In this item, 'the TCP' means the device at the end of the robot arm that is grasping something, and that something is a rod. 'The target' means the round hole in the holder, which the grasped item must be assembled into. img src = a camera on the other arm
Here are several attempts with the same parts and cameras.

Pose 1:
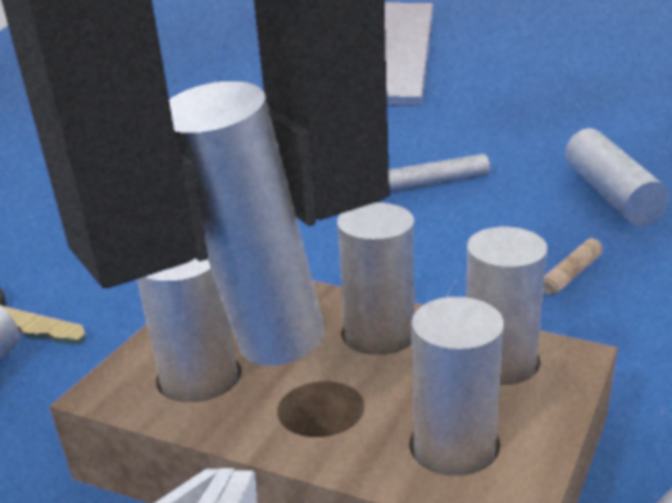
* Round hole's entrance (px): (321, 408)
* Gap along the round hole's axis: 20.7 mm

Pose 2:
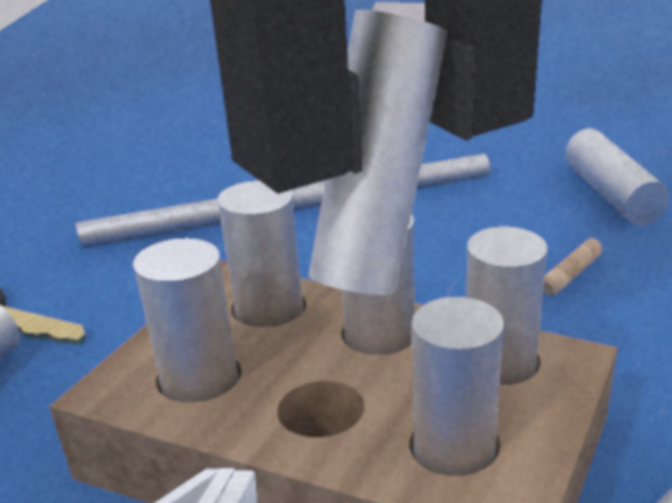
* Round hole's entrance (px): (321, 408)
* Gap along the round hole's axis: 29.5 mm

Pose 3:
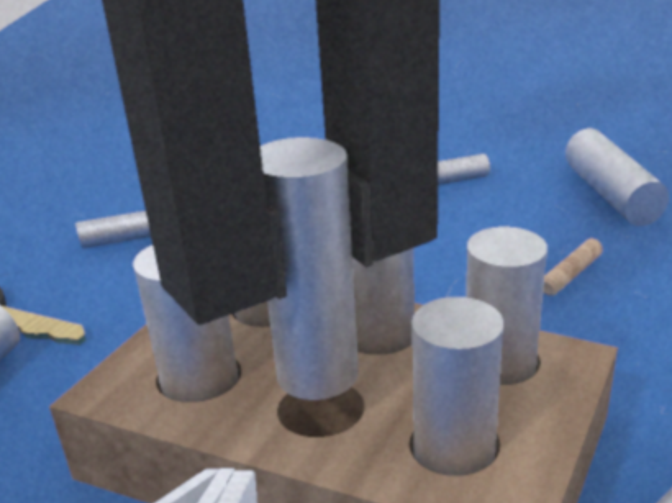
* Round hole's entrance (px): (321, 408)
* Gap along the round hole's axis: 8.4 mm

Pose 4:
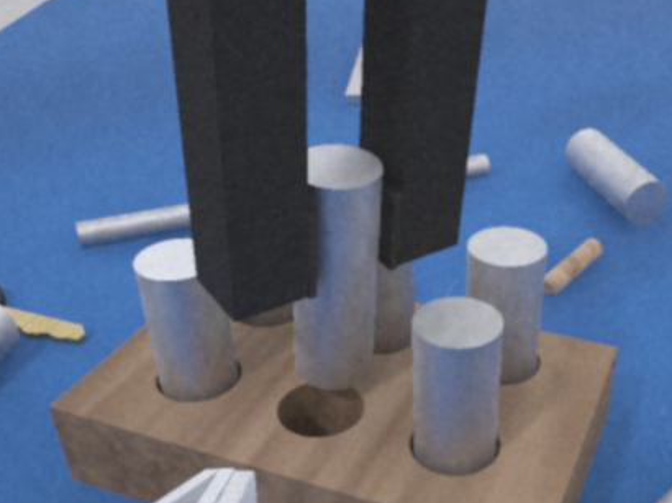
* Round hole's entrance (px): (321, 408)
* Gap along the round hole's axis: 4.8 mm

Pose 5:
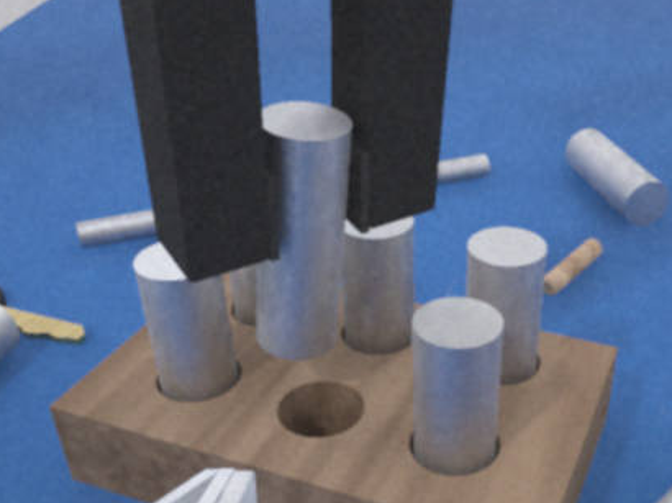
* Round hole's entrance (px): (321, 408)
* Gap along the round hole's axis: 12.5 mm

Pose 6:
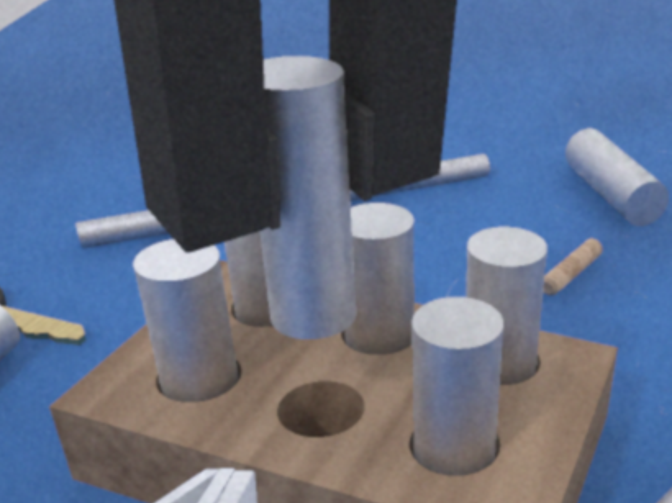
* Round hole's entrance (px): (321, 408)
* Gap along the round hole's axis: 21.9 mm

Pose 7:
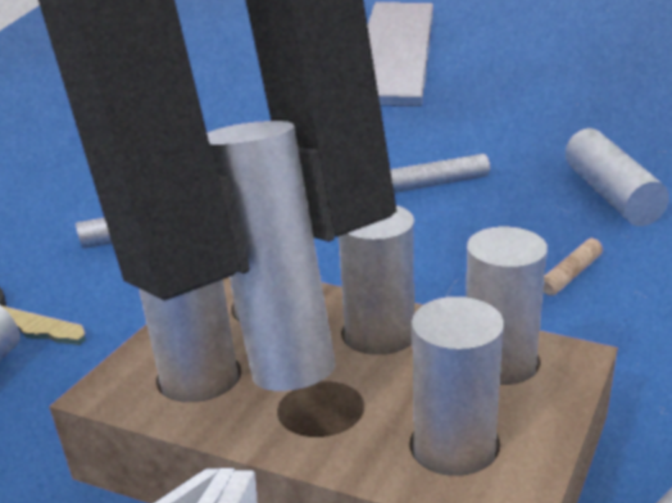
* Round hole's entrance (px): (321, 408)
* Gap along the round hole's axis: 11.4 mm

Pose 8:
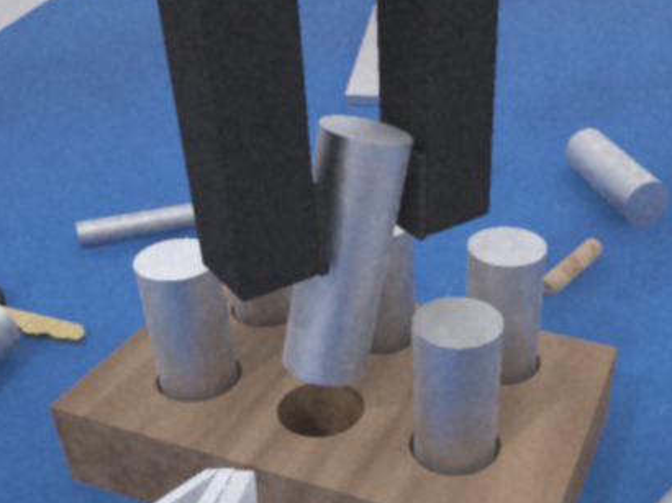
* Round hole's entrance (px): (321, 408)
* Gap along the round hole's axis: 12.8 mm
